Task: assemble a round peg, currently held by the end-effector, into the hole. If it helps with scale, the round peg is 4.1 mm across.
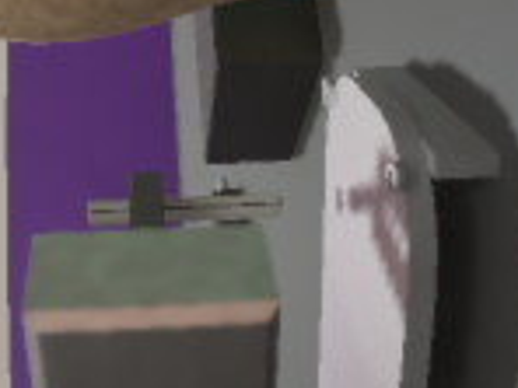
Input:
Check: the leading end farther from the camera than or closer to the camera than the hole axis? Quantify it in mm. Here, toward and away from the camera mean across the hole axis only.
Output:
Hard to tell from this view: probably between 8.0 mm closer and 4.0 mm farther. I'd look again from closer, or from another side.
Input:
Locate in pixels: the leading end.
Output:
(284, 204)
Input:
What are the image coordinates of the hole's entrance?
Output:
(338, 201)
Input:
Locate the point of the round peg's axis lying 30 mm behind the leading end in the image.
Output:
(103, 213)
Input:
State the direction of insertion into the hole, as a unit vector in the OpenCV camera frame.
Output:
[1.00, -0.05, 0.04]
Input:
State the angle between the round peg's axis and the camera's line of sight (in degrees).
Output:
81.9°
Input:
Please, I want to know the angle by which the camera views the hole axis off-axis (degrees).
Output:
78.4°
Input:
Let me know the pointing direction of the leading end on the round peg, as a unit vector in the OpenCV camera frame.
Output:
[1.00, -0.04, 0.04]
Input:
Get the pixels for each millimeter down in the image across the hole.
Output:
6.0
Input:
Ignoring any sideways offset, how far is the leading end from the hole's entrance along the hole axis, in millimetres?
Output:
9.1 mm
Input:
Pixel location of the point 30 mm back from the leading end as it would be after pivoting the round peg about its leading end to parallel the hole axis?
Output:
(103, 213)
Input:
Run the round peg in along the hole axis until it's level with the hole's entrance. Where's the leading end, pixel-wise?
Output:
(337, 202)
